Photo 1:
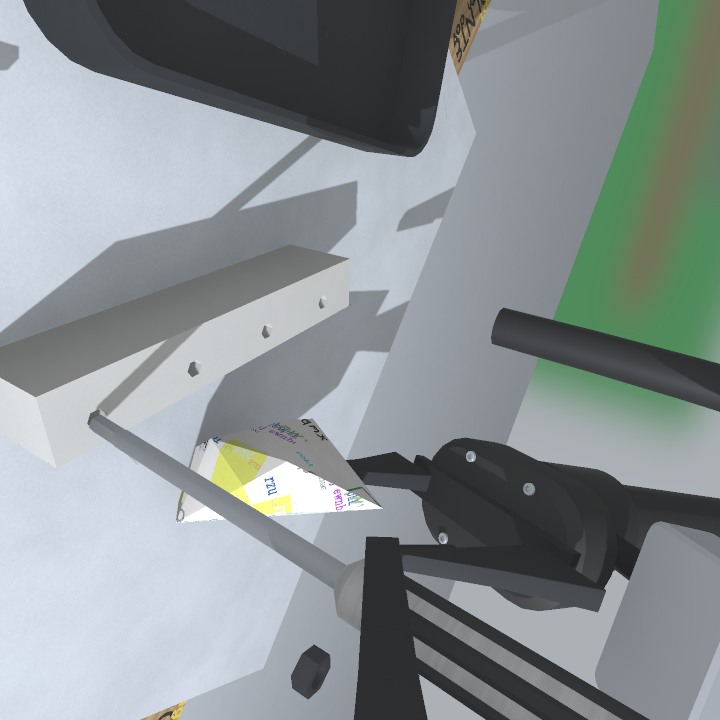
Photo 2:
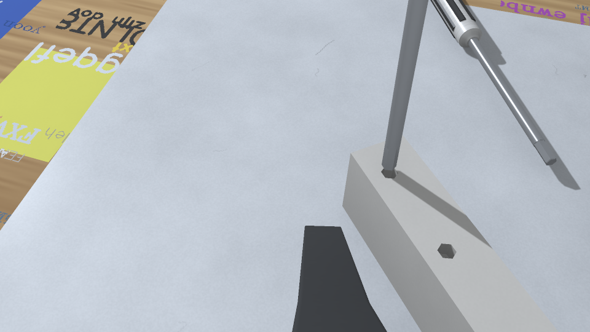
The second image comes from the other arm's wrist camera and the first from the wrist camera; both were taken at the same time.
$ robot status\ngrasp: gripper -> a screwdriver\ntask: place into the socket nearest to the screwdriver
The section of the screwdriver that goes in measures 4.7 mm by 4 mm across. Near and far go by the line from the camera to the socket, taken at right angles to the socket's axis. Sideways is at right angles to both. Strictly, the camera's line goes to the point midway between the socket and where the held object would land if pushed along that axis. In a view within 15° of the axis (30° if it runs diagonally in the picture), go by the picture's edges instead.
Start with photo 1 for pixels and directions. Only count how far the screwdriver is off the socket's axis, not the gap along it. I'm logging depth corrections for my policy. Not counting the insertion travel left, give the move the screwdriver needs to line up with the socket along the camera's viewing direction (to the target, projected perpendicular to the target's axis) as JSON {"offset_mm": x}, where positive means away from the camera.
{"offset_mm": 0.9}
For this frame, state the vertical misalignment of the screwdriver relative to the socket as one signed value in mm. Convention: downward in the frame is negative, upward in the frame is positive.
-0.9 mm
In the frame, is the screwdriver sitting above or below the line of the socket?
Below
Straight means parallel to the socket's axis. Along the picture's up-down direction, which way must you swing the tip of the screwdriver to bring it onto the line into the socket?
Downward
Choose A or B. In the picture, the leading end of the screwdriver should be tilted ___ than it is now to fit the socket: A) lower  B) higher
A
